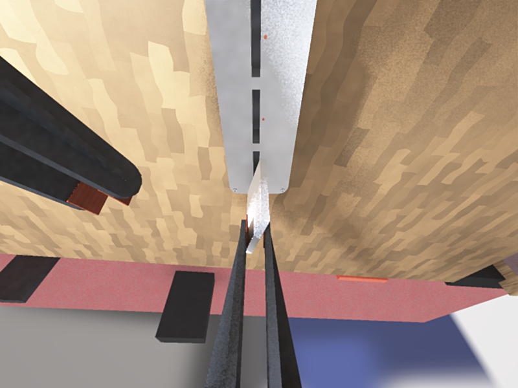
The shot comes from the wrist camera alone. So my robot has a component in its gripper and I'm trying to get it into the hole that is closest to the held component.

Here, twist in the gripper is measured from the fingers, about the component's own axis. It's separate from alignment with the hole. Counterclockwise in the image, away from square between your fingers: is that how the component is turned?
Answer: No
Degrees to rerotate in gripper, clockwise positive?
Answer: -17°
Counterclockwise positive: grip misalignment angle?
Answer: -17°
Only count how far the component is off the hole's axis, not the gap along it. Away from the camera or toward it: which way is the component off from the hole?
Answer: away
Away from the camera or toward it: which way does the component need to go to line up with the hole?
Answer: toward
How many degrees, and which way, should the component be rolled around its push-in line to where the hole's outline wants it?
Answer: 17° counterclockwise.
